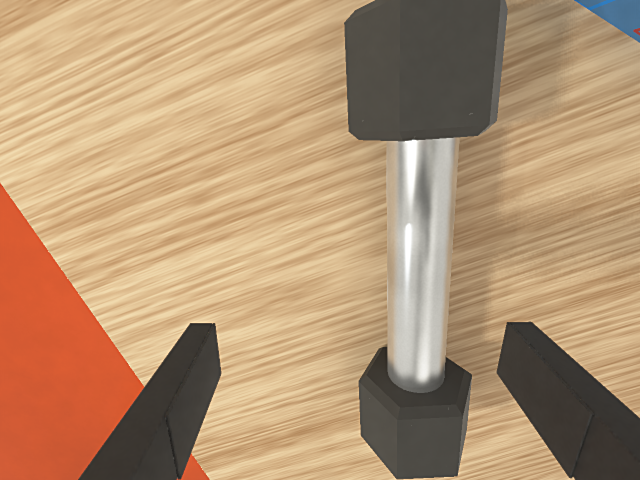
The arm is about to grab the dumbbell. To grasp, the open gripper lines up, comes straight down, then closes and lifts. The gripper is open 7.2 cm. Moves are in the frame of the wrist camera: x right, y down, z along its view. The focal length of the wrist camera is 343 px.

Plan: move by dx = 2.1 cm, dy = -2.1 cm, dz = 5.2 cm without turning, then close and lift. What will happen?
It's held firmly, and lifts cleanly.

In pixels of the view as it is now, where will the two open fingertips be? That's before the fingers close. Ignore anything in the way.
[307, 257] and [485, 257]
